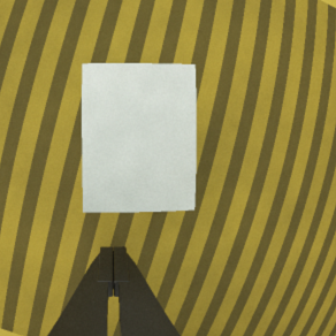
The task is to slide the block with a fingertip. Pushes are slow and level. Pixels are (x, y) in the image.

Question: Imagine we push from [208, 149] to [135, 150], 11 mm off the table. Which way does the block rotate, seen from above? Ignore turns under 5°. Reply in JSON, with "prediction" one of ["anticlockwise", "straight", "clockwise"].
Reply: {"prediction": "clockwise"}
